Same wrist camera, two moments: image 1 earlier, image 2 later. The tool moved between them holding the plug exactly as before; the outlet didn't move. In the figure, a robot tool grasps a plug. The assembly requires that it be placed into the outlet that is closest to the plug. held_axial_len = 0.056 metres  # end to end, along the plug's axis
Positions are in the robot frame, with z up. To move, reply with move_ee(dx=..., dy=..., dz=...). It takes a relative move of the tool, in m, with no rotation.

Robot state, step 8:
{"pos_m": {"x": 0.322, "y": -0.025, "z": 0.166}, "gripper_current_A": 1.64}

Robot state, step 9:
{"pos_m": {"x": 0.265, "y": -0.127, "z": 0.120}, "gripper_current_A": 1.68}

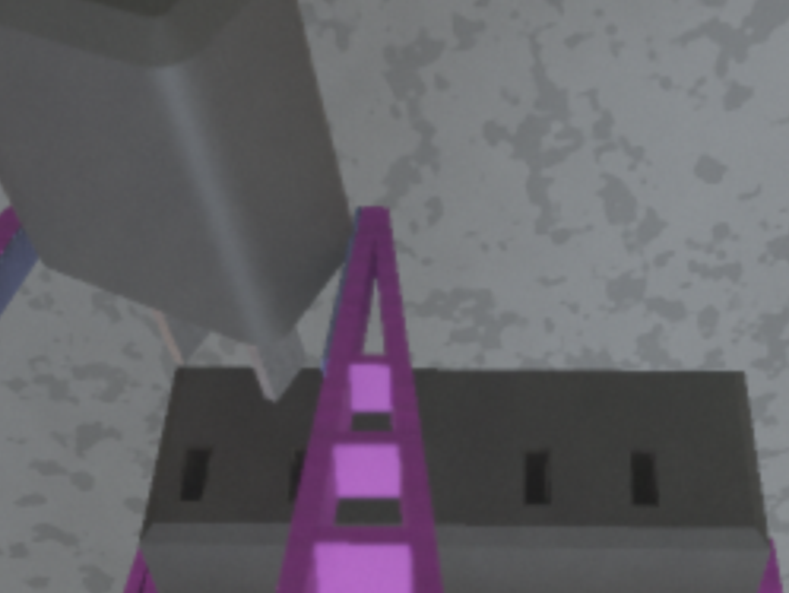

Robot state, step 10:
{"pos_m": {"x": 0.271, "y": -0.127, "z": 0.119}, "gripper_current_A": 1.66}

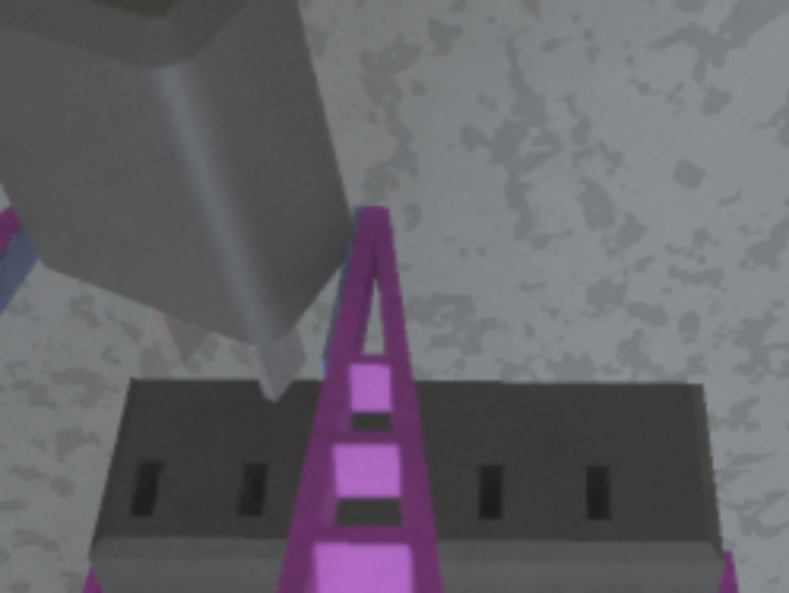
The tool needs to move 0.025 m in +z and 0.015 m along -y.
move_ee(dx=0.000, dy=-0.015, dz=0.025)
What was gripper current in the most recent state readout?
1.66 A
